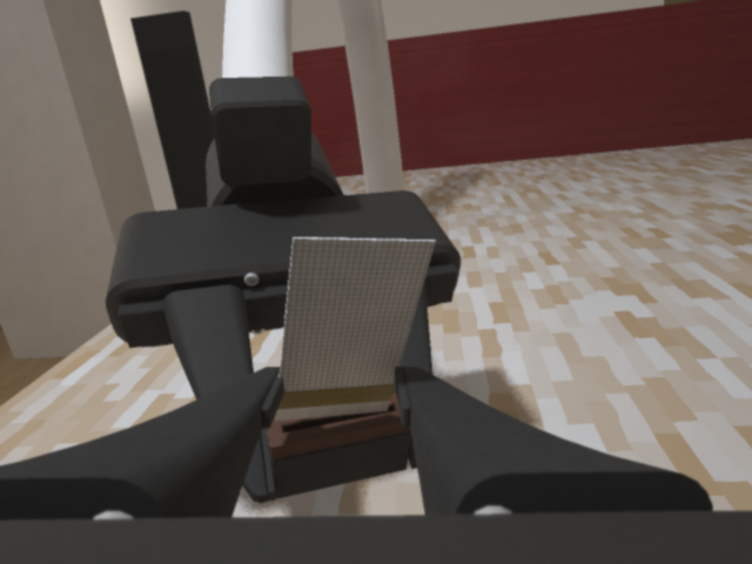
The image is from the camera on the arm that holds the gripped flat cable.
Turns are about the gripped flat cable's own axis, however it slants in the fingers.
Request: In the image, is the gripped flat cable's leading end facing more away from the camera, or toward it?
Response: Away

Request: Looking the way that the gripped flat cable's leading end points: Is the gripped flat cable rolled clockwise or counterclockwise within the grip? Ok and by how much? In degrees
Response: Counterclockwise, 14°

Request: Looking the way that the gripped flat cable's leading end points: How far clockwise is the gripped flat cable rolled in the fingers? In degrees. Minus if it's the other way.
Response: -14

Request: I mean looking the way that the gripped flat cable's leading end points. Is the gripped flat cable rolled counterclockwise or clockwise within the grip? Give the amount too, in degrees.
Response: Counterclockwise, 14°

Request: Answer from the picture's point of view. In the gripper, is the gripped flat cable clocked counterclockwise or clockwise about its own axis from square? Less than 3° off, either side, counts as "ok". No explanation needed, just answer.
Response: Counterclockwise
